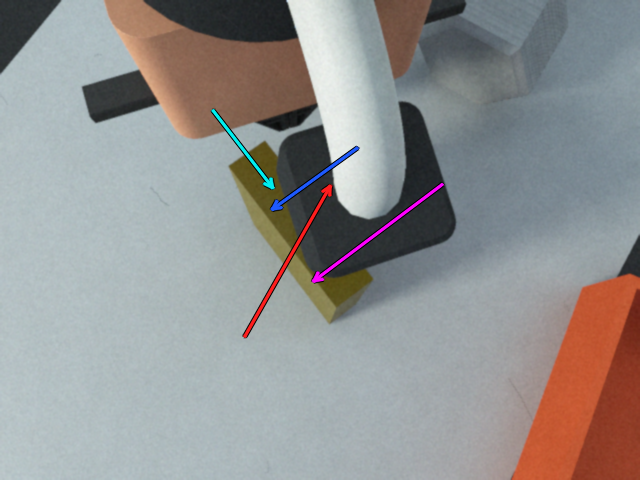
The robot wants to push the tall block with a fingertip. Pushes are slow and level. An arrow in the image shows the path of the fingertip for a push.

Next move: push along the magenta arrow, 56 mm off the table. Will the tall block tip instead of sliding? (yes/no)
yes
